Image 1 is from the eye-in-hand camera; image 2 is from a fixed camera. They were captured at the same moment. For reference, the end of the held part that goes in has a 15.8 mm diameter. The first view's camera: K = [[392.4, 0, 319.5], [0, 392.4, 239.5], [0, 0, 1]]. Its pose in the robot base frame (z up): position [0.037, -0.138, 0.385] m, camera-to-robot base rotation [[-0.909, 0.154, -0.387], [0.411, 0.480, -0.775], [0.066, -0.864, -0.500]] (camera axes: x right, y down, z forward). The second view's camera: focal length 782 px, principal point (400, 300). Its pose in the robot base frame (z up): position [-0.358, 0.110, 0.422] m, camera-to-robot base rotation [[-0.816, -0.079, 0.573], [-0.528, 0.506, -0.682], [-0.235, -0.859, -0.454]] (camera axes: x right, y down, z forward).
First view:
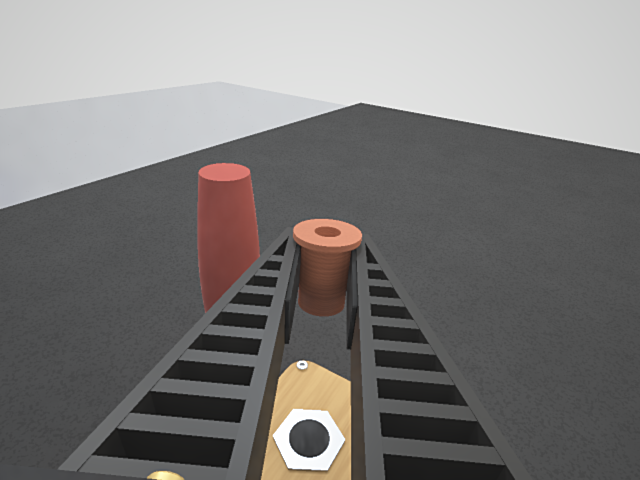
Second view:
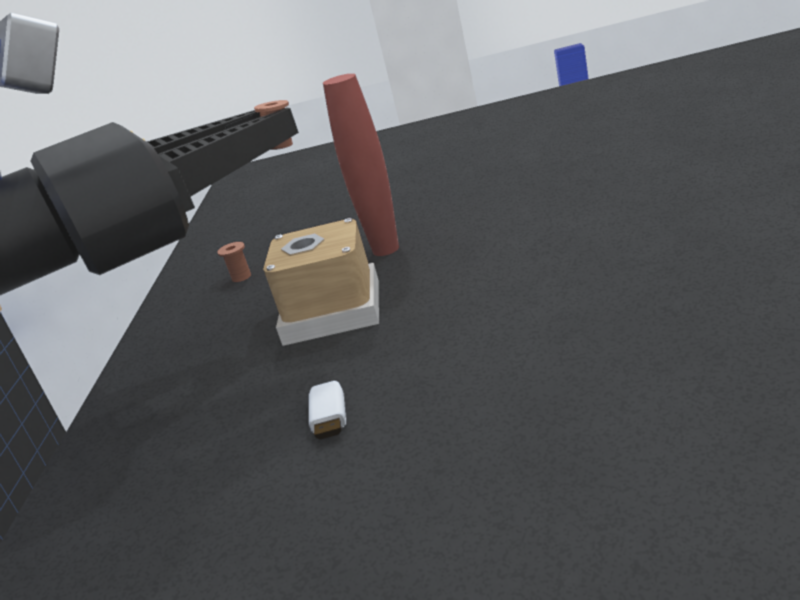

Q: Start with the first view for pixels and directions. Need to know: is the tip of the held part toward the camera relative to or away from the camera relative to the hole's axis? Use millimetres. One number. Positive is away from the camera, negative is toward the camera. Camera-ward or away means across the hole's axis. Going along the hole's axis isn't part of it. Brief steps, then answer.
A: The first view: leading end at (321, 302), hole at (309, 437)
The second view: leading end at (280, 146), hole at (302, 243)
Let g be the gap along the axis, d the offset away from the first view's camera, and s the offset to the right in the first view
s ≈ 0.2 mm
In the first view it looks 40.8 mm out along the axis: 0.55 g + 0.84 d = 40.8
In the second view it looks 61.5 mm out along the axis: 0.93 g + 0.1 d - 0.35 s = 61.5
Solving: g = 65.6 mm, d = 5.6 mm
Final answer: 5.6
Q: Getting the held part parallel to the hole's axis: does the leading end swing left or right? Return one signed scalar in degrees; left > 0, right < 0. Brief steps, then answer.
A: Leading end at (321, 302)
20 mm back along its center line: (326, 249)
If it were straight, that would be at (325, 252)
The difference has a component of 0.1 px right
At about 3.18 px/mm, that's 0.1 / 3.18 = 0.0 mm
Its rear end leans asin(0.0 / 20) = 0° that way
Final answer: 0
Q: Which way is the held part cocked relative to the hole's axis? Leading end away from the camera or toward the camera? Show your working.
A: Leading end at (321, 302)
20 mm back along its center line: (326, 249)
If it were straight, that would be at (325, 252)
The difference has a component of 3.2 px away from the camera
At about 1.66 px/mm, that's 3.2 / 1.66 = 1.9 mm
Its rear end leans asin(1.9 / 20) = 5° that way, so its leading end points toward the camera
Final answer: Toward
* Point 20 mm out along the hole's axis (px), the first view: (311, 405)
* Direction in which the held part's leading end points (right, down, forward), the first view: [-0.07, 0.91, 0.41]
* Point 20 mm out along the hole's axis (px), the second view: (293, 216)
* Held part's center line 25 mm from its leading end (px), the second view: (271, 106)
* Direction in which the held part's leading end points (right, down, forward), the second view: [0.15, 0.89, 0.42]
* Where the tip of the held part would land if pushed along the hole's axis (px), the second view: (310, 240)
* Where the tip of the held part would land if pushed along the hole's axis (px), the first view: (310, 424)
